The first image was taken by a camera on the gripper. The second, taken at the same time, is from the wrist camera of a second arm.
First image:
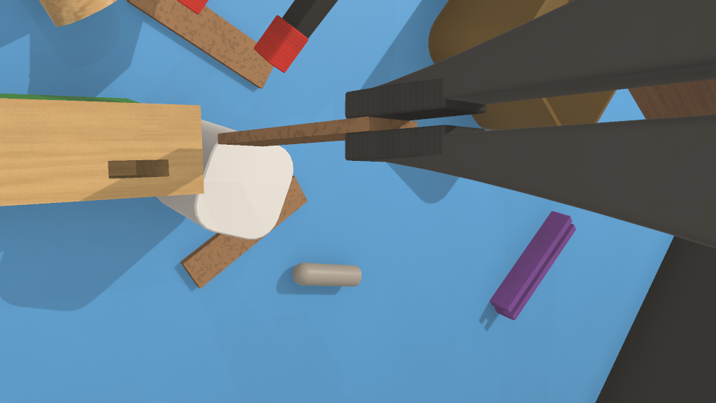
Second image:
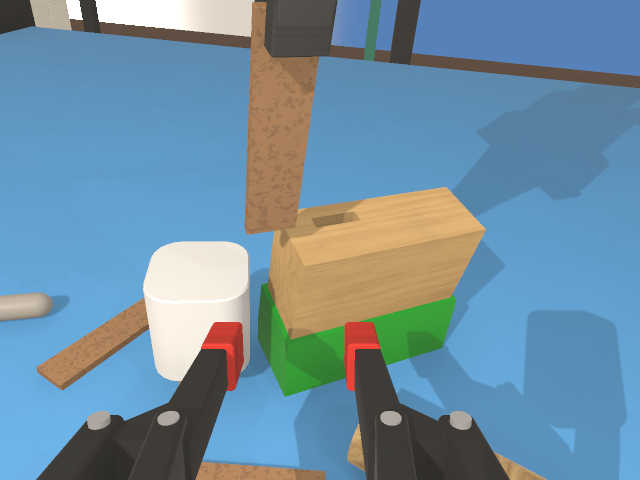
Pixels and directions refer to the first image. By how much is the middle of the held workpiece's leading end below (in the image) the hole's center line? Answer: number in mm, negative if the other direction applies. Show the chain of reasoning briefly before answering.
Tip at (240, 140), hole at (139, 168)
Gap along the axis ≈ 10.1 mm
Pushed straight in, it lands at (227, 140)
Its miss has a component of 25.8 px toward the top of the picture
Scale that way ≈ 2.83 px/mm
Offset = 25.8 / 2.83 = 9.1 mm
Answer: -9.1
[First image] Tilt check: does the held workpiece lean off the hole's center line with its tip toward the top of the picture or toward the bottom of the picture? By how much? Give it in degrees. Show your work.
Tip at (240, 140)
50 mm back along its center line: (327, 132)
If it were straight, that would be at (323, 135)
The difference has a component of 3.4 px toward the top of the picture
At about 3.38 px/mm, that's 3.4 / 3.38 = 1.0 mm
Its tail end leans asin(1.0 / 50) = 1° that way, so its tip points toward the bottom of the picture
Answer: 1° down
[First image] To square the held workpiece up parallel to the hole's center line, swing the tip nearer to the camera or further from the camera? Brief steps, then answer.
Tip at (240, 140)
50 mm back along its center line: (327, 132)
If it were straight, that would be at (323, 135)
The difference has a component of 3.9 px further from the camera
At about 2.7 px/mm, that's 3.9 / 2.7 = 1.4 mm
Its tail end leans asin(1.4 / 50) = 2° that way, so its tip points nearer to the camera
Answer: Further
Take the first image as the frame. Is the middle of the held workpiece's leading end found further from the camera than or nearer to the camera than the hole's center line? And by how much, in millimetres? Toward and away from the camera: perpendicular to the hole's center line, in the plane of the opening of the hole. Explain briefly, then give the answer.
The first image: tip at (240, 140), hole at (139, 168)
The second image: tip at (270, 228), hole at (335, 219)
Let g be the gap along the axis, d the offset away from the first image's camera, and s the offset downward in the first image
s ≈ -9.1 mm
In the first image it looks 34.1 mm out along the axis: 0.35 g + 0.94 d + 0.05 s = 34.1
In the second image it looks -8.7 mm out along the axis: 0.77 g - 0.35 d + 0.53 s = -8.7
Solving: g = 10.0 mm, d = 33.0 mm
Answer: 33.0 mm further
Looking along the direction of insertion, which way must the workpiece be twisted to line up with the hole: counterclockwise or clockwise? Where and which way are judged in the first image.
counterclockwise
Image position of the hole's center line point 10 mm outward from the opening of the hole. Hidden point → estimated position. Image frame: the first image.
(150, 169)
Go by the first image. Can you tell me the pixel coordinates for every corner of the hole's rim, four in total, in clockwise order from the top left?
(107, 160), (168, 159), (169, 176), (108, 178)
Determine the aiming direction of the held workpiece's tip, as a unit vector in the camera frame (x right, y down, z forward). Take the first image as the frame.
[-0.66, -0.03, 0.75]
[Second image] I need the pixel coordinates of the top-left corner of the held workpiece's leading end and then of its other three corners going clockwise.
(244, 228), (292, 221), (295, 228), (246, 235)
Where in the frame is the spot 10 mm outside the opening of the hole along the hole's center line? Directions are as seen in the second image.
(340, 200)
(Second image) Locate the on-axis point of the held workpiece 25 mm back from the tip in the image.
(275, 173)
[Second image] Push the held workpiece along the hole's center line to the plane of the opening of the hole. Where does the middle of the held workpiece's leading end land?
(268, 247)
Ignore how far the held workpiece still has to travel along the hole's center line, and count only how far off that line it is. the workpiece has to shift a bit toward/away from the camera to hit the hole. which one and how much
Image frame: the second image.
away, 24.0 mm
